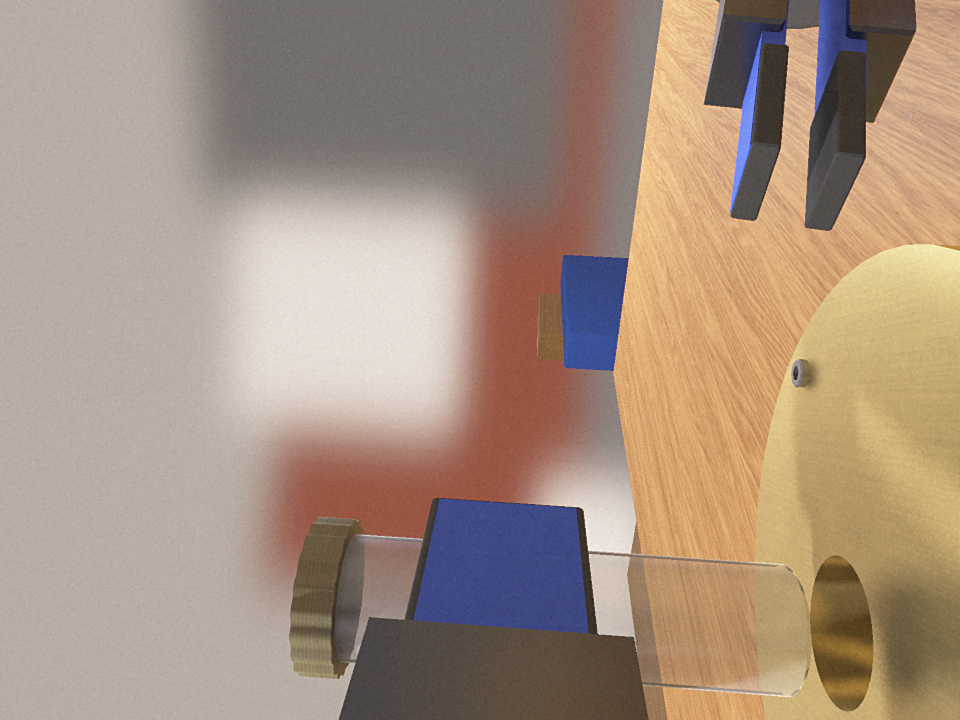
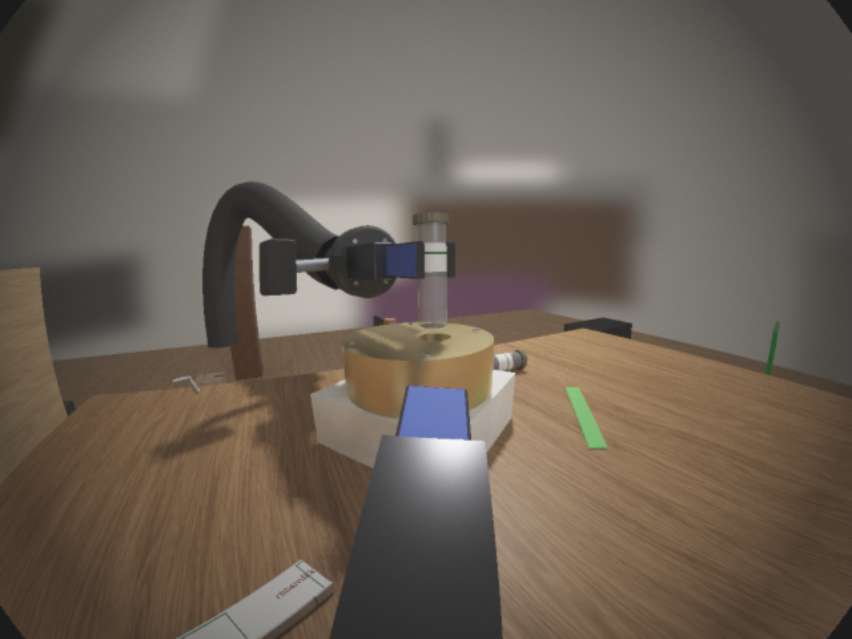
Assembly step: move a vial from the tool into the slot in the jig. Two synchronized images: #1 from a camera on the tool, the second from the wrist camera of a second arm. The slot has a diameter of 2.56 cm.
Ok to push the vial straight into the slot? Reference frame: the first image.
Yes. It's lined up and straight, so guide it straight in.
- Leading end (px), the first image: (789, 629)
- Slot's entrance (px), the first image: (838, 631)
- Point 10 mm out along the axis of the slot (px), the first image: (780, 626)
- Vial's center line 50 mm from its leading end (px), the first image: (500, 607)
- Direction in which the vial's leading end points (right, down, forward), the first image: [1.00, 0.06, -0.05]
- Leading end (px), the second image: (432, 325)
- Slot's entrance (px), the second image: (434, 337)
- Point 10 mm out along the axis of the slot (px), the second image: (434, 324)
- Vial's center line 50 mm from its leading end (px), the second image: (431, 259)
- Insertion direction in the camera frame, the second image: [0.02, 0.98, 0.19]
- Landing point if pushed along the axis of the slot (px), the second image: (433, 336)
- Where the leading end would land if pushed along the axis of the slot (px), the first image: (842, 633)
